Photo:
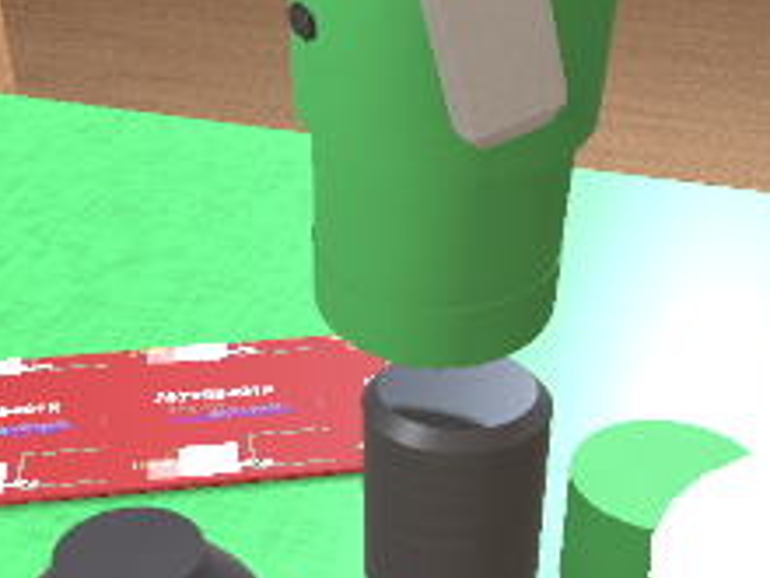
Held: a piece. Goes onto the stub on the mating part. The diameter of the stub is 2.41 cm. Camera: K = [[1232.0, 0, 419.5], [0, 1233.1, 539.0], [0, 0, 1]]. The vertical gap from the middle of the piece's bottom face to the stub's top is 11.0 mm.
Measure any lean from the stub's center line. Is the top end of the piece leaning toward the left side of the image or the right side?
Right side
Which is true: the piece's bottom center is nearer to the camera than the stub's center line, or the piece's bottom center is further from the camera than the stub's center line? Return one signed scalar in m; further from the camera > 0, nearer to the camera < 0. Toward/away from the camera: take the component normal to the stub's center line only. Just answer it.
0.0037
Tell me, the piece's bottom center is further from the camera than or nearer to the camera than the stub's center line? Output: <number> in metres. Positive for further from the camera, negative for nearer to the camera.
0.0037
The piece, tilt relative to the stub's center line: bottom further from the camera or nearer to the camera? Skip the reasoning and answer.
further
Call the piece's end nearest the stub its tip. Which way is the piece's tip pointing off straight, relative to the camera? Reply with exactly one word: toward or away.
away
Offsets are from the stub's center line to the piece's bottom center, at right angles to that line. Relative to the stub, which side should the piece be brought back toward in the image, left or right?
Right
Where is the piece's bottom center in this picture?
(434, 291)
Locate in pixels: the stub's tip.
(457, 386)
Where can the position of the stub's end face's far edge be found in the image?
(458, 346)
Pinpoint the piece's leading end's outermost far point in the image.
(438, 222)
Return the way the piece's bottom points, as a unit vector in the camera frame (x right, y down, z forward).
[-0.04, 0.67, 0.74]
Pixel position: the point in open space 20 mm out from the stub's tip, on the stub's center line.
(462, 235)
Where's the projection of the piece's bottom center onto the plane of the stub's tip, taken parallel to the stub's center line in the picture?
(433, 370)
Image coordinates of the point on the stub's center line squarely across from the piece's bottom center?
(460, 306)
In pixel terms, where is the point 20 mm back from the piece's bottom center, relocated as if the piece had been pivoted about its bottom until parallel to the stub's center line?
(438, 128)
